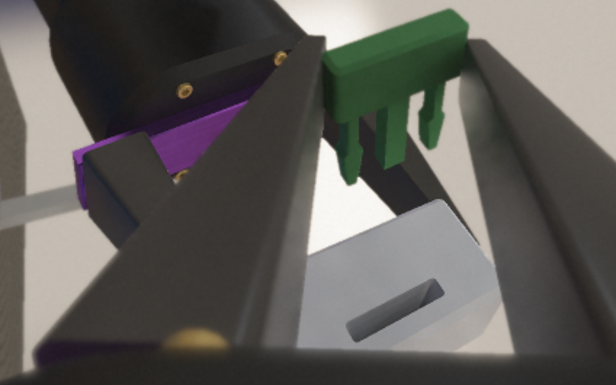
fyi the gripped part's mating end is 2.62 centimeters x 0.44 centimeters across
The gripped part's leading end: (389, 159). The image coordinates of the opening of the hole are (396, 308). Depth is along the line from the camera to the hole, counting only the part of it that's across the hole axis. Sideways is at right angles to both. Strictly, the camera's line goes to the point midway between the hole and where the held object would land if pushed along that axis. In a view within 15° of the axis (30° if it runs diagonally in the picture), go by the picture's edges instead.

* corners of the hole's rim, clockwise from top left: (343, 323), (434, 276), (446, 294), (355, 344)
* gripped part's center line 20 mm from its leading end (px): (393, 97)
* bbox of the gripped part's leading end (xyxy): [338, 134, 437, 187]
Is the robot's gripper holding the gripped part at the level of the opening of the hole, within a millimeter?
no
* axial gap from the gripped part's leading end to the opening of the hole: 34 mm
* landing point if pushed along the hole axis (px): (360, 246)
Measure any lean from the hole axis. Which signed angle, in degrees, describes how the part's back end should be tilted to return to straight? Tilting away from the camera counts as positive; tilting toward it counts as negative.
+5.7°
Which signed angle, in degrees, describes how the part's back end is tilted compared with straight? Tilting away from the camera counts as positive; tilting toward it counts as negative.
-5.7°
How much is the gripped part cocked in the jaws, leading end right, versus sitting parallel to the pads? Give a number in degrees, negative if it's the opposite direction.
0.0
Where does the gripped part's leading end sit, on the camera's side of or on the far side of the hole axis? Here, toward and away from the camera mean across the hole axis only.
far side
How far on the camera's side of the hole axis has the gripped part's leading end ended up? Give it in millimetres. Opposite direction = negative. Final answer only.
-11
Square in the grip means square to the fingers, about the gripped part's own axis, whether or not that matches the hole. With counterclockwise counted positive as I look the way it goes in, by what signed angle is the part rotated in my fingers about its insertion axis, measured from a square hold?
30.1°
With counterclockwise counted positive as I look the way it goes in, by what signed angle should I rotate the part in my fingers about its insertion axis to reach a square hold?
-30.1°
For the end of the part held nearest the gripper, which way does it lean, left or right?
left
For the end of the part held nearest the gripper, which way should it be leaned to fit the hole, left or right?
right
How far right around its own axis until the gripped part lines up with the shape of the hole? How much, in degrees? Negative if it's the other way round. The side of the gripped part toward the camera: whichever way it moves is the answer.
2.3
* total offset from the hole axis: 18 mm
